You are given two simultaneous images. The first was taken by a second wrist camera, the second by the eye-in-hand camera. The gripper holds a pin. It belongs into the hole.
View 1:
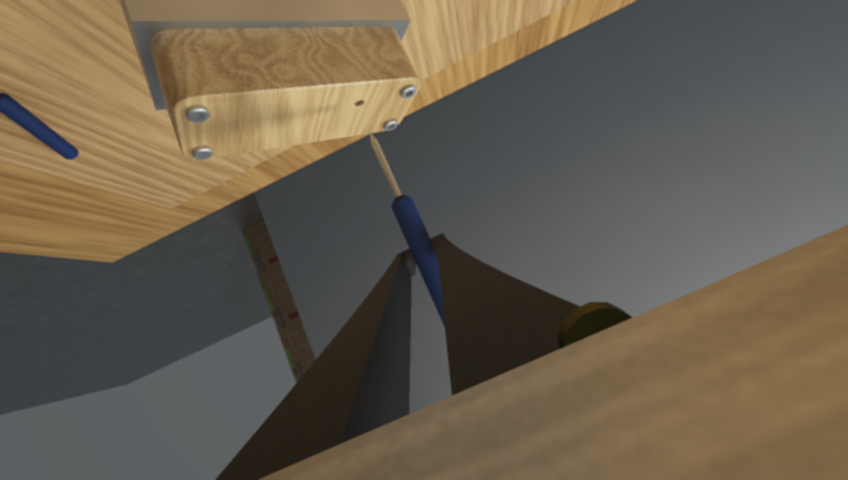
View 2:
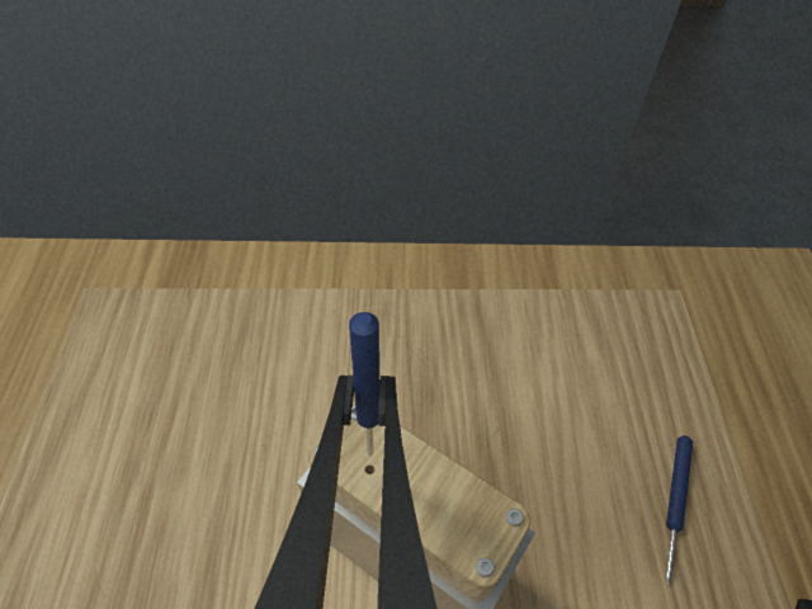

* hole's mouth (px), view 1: (359, 104)
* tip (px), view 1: (370, 133)
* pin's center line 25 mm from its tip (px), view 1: (401, 201)
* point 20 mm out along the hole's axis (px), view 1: (382, 155)
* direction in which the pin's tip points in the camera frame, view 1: [-0.41, -0.90, 0.14]
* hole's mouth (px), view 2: (369, 469)
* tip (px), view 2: (370, 456)
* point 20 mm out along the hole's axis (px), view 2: (368, 444)
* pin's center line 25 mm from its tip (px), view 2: (368, 418)
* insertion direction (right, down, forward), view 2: [-0.02, 0.60, 0.80]
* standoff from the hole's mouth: 11.2 mm
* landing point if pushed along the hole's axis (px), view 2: (371, 469)
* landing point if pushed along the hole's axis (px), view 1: (357, 104)
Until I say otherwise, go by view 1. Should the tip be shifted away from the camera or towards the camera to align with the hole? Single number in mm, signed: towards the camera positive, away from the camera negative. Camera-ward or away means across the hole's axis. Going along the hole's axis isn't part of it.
-0.1
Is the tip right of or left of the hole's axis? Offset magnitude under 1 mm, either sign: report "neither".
neither
